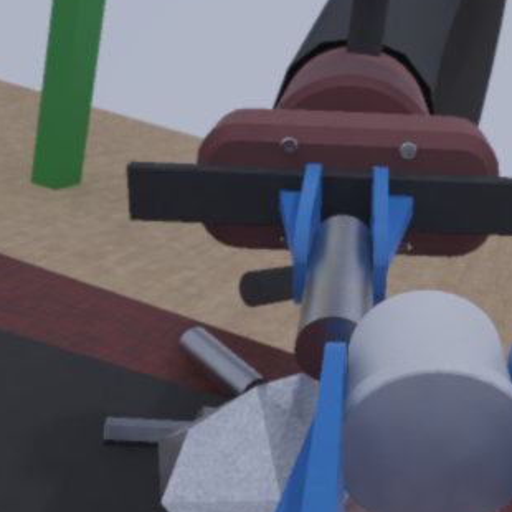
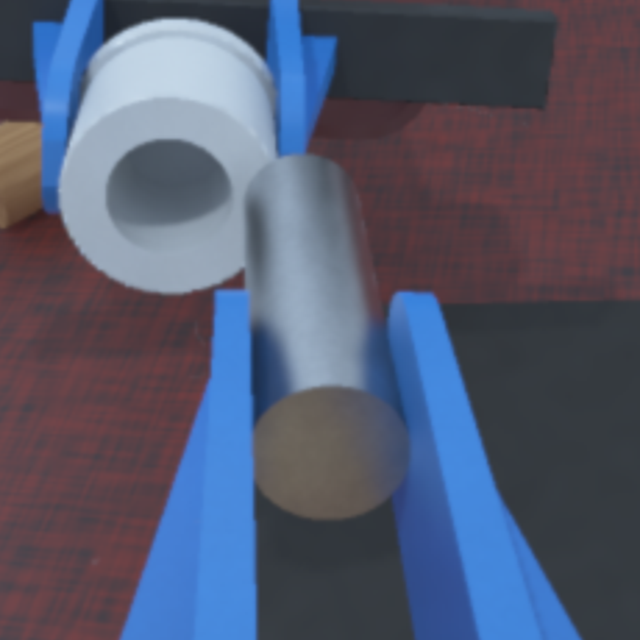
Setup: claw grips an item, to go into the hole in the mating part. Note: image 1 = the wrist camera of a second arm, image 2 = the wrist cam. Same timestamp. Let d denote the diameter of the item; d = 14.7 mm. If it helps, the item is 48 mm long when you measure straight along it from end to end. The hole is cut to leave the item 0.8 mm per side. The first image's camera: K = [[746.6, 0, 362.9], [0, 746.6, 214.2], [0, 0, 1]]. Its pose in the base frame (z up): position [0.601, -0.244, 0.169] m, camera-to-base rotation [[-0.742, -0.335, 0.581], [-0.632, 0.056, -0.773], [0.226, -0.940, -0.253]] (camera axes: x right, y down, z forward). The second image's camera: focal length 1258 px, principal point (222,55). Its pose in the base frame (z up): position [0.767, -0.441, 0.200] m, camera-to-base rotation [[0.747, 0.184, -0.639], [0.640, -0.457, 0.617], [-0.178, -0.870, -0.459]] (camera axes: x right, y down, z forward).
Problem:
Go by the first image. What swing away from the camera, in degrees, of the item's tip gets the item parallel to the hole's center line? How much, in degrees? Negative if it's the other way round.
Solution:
1.4
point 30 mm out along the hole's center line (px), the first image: (415,277)
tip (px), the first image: (333,350)
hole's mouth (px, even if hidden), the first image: (424,355)
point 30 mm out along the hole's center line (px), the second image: (155,322)
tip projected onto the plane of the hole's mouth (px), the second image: (300,202)
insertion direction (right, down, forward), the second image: [0.01, -0.33, 0.94]
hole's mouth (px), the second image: (169,197)
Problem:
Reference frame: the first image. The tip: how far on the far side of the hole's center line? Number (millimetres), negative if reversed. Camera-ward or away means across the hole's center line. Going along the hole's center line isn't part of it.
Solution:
-0.5
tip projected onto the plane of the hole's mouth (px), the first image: (333,354)
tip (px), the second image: (301,206)
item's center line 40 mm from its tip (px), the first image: (341,257)
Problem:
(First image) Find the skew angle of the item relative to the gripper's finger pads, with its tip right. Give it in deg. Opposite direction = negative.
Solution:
0.1
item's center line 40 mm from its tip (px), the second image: (323,399)
